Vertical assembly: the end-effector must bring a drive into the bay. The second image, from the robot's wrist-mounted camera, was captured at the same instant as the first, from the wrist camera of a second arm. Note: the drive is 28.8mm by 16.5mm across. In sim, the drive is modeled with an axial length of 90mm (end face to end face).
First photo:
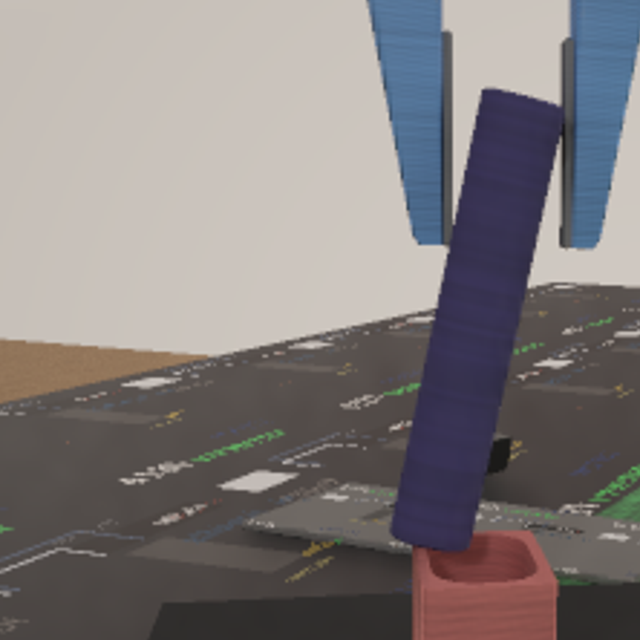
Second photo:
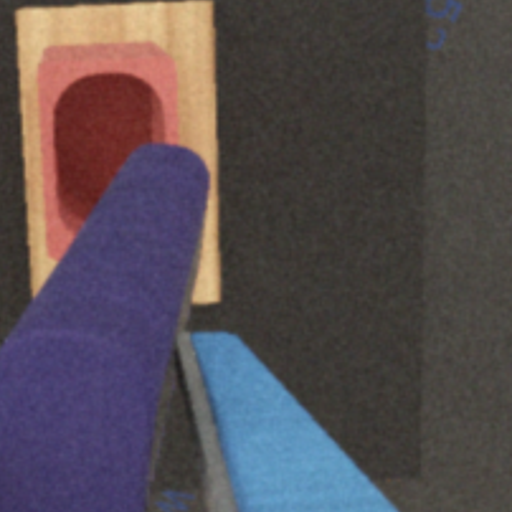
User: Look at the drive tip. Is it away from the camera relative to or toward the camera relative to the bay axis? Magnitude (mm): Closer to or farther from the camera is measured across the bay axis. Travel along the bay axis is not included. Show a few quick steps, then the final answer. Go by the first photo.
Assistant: The first photo: tip at [432, 531], bay at [480, 557]
The second photo: tip at [161, 217], bay at [110, 160]
Let g be the gap along the axis, d the offset away from the first photo's camera, and s the offset to the right in the first photo
s ≈ -10.0 mm
In the first photo it looks 5.4 mm out along the axis: 0.96 g + 0.29 d + 0.01 s = 5.4
In the second photo it looks 12.4 mm out along the axis: 0.21 g + 0.95 d - 0.24 s = 12.4
Solving: g = 2.7 mm, d = 9.9 mm
So: away, 9.9 mm
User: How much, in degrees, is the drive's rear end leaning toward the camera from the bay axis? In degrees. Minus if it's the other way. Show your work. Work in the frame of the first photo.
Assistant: If it were straight, the drive would be seen about 74° from end-on
It's seen about 75° from end-on
Its rear end leans 75 - 74 = 1° away from the camera, so its tip points toward the camera
So: -1
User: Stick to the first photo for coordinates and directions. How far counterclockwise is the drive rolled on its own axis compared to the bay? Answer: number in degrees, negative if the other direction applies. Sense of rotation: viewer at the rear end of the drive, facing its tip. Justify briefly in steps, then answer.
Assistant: Across its tip, its midline runs from [395, 524] to [468, 539]
Matched to the bay, that would run from [395, 525] to [468, 537]
So it's rolled about 8° clockwise
So: -8
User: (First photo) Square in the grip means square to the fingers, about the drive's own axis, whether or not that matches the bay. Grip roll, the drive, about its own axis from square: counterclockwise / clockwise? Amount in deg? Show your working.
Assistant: Across its tip, its midline runs from [395, 524] to [468, 539]
Square in the fingers, that would run from [395, 525] to [468, 537]
So it's rolled about 8° clockwise
So: clockwise, 8°
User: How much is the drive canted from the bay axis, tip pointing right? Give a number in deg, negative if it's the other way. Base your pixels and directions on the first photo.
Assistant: -12
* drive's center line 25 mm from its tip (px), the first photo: [456, 417]
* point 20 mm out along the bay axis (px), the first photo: [481, 461]
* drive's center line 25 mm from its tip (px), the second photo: [144, 259]
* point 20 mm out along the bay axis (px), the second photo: [115, 185]
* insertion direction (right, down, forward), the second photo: [-0.02, -0.17, 0.99]
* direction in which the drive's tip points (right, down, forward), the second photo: [0.19, -0.18, 0.97]
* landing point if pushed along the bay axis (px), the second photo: [160, 213]
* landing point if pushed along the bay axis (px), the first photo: [432, 543]
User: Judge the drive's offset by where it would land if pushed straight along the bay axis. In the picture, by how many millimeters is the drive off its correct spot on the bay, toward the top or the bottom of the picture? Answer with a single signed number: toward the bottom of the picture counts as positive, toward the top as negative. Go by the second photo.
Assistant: +10.4 mm
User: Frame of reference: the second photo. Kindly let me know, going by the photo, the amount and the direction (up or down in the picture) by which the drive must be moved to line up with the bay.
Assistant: Up, 10.4 mm
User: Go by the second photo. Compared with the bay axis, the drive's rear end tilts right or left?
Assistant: left
